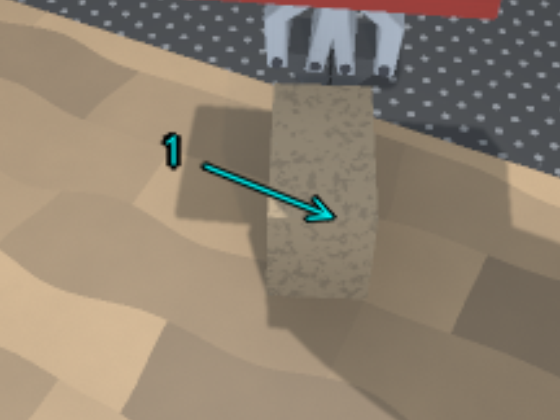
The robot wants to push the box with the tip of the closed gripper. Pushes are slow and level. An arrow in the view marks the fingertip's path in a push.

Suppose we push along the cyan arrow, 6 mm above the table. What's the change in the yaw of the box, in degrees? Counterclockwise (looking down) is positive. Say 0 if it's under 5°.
-25
